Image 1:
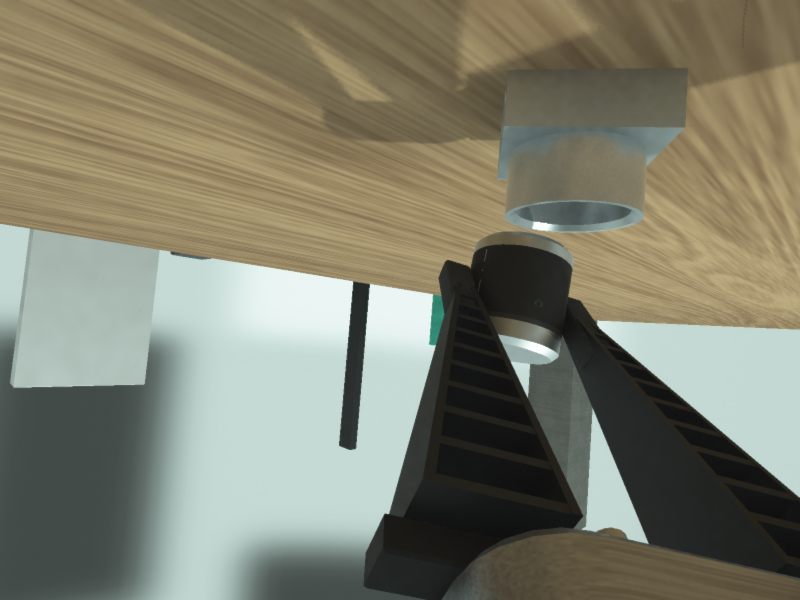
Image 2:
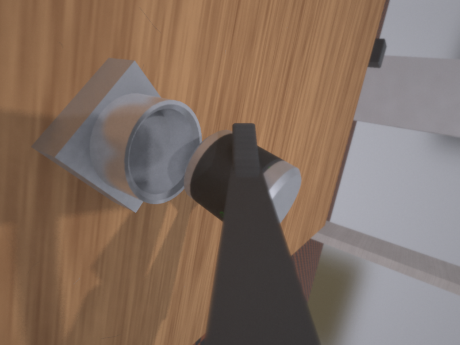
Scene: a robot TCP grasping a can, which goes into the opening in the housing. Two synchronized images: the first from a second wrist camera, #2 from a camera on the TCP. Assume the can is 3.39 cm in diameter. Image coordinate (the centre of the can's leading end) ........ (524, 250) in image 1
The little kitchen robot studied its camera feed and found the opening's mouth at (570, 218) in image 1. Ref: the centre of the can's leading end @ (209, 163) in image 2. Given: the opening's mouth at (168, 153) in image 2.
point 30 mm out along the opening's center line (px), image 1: (565, 308)
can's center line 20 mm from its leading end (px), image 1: (513, 303)
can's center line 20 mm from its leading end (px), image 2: (244, 185)
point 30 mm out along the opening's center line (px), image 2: (229, 172)
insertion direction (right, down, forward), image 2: [-0.83, -0.26, 0.49]
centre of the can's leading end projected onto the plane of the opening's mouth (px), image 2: (192, 157)
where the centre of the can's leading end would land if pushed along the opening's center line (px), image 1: (525, 221)
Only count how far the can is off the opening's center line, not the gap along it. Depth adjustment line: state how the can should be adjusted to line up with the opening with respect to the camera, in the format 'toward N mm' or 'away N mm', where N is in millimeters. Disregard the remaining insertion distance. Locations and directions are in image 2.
toward 15.7 mm
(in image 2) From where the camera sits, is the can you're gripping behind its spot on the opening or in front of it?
Behind
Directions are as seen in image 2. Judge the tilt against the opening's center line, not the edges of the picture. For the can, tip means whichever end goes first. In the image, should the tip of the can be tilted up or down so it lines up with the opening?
down
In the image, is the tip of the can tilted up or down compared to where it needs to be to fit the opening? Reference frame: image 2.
up
